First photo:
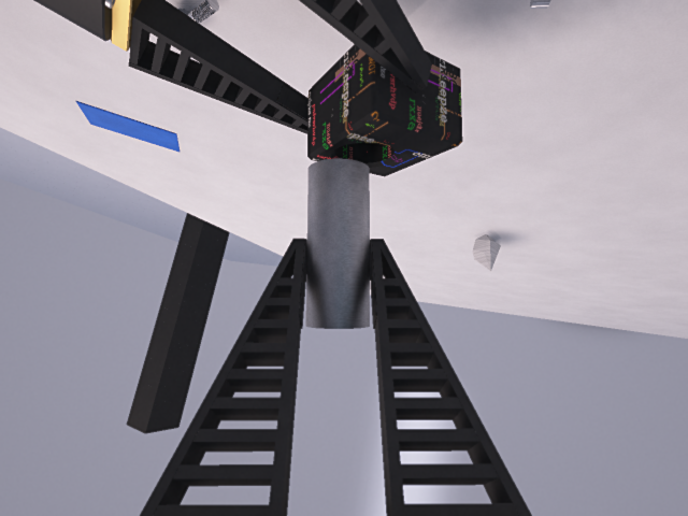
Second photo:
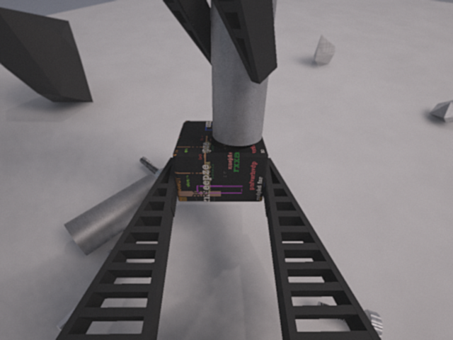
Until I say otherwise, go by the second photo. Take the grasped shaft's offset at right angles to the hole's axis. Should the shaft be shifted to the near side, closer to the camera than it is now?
No

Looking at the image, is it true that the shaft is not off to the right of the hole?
No
